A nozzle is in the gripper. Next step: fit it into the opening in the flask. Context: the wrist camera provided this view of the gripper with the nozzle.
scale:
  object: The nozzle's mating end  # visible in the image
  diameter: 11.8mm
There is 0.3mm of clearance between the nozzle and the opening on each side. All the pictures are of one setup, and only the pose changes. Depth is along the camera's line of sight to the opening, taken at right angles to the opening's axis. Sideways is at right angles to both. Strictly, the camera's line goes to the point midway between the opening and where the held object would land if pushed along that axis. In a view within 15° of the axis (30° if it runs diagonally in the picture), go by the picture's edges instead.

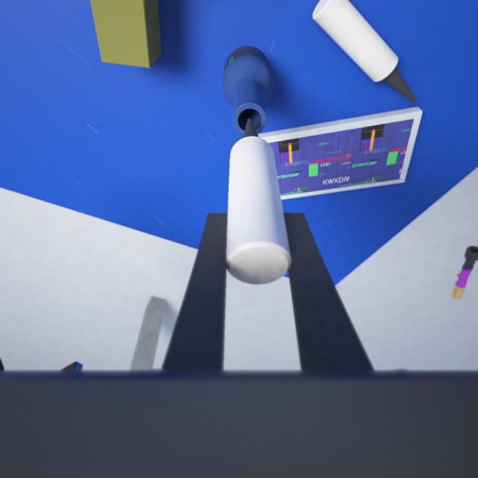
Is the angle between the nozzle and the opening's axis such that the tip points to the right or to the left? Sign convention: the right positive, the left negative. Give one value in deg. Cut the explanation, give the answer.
0.0

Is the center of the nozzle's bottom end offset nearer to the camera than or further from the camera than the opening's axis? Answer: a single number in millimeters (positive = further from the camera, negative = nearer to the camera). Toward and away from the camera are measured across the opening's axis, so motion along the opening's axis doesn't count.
0.0

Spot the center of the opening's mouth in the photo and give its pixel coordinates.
(249, 120)

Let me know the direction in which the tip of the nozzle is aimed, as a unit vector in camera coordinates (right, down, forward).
[0.00, -0.71, 0.71]

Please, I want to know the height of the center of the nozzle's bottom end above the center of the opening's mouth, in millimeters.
0.2 mm

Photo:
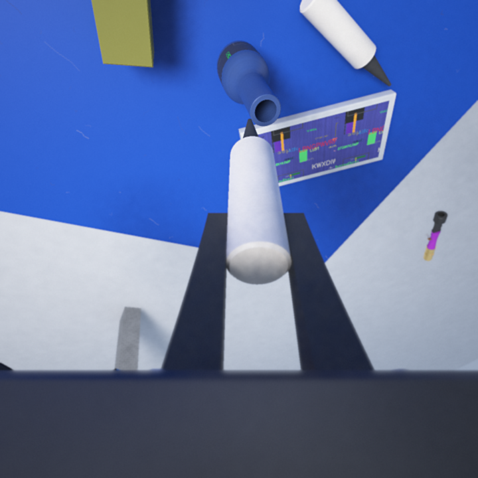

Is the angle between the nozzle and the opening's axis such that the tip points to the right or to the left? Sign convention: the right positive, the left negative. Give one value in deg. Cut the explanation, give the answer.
+8.7

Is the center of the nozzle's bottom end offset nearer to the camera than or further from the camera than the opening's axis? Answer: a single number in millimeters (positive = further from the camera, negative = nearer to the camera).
-6.0

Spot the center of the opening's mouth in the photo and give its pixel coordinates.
(265, 111)

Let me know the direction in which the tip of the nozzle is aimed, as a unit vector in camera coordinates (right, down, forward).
[0.00, -0.71, 0.71]

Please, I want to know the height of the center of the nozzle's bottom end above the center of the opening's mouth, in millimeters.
11.0 mm
